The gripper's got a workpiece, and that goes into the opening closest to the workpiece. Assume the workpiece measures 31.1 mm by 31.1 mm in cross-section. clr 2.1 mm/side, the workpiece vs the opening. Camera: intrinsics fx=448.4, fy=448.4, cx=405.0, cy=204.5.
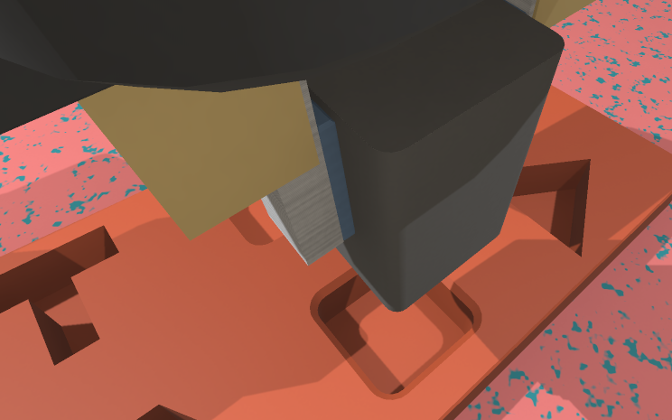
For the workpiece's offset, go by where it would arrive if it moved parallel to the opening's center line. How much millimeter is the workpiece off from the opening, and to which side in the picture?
1 mm to the right

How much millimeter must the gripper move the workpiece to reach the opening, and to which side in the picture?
1 mm to the left

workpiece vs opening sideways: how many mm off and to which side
1 mm, right

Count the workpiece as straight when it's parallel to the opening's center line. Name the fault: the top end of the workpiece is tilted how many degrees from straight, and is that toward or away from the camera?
6.4 degrees toward the camera

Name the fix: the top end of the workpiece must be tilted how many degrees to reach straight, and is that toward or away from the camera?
6.4 degrees away from the camera

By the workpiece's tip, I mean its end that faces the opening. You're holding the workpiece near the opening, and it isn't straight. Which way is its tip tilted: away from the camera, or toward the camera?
away

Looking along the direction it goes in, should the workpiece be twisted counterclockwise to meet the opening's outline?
Yes.

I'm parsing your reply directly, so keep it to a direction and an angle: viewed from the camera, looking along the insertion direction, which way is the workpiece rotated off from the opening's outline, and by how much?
clockwise 1.6°

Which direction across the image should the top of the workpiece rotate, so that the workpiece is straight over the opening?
Right

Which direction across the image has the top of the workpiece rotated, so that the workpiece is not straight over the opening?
Left

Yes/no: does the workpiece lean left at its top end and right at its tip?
yes
